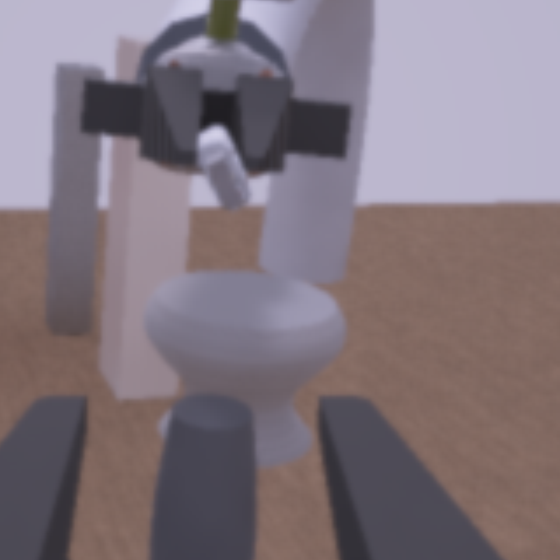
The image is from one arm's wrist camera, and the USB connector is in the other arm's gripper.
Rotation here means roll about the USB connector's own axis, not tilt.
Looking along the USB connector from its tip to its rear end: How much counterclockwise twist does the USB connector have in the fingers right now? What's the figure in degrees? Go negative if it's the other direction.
31.7
